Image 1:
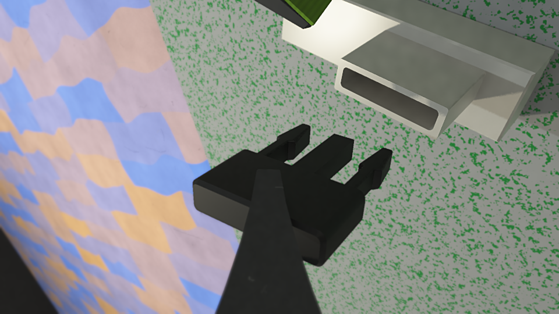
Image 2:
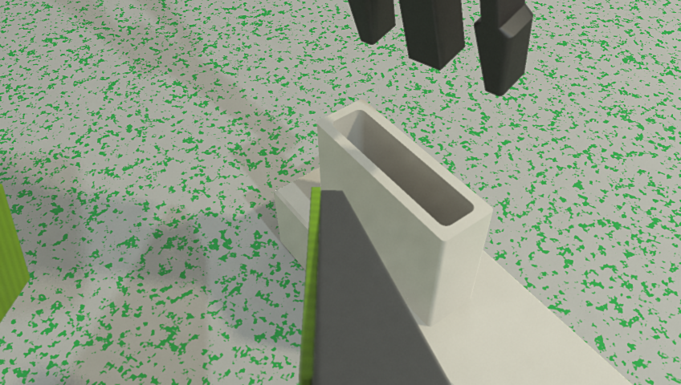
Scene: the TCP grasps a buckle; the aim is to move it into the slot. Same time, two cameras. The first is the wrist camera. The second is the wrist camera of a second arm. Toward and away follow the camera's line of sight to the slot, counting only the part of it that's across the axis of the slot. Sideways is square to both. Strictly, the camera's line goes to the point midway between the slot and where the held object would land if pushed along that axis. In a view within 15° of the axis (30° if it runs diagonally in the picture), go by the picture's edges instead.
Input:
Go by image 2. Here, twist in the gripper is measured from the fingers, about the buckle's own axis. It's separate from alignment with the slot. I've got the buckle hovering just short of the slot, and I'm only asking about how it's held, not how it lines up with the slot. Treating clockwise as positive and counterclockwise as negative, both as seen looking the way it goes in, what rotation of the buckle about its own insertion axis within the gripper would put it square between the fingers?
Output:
6°
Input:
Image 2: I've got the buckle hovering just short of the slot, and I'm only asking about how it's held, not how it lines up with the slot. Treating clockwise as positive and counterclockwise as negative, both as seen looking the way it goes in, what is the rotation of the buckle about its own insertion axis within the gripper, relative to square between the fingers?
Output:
-6°
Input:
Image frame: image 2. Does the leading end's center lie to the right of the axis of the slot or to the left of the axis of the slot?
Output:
Right
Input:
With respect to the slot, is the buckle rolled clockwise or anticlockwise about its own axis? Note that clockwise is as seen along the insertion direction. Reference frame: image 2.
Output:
Anticlockwise
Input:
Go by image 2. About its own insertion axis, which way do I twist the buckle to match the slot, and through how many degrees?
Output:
Clockwise, through 10 degrees.
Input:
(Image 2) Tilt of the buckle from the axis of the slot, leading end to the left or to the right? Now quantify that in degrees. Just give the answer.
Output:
11° right
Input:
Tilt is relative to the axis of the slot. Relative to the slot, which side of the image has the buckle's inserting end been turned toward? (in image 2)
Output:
Right
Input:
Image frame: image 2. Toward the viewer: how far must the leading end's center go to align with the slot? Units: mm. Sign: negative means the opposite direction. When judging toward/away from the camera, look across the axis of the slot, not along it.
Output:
4.7
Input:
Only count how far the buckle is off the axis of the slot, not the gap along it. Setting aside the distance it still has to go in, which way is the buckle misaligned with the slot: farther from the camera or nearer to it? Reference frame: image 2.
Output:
Farther
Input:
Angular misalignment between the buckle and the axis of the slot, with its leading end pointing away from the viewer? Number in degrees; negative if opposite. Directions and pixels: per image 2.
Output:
4
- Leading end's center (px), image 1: (343, 146)
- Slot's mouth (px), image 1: (386, 97)
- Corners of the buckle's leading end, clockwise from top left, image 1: (301, 122), (393, 150), (389, 171), (300, 142)
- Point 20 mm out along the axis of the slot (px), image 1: (351, 125)
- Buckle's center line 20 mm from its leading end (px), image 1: (310, 173)
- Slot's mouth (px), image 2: (398, 162)
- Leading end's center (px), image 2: (437, 54)
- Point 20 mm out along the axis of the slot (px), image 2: (405, 79)
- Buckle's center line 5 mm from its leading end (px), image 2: (433, 30)
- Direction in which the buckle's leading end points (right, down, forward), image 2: [0.22, 0.62, 0.75]
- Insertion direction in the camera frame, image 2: [0.02, 0.67, 0.74]
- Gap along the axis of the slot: 22.0 mm
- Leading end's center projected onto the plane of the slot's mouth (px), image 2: (426, 148)
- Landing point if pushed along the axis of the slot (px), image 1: (381, 114)
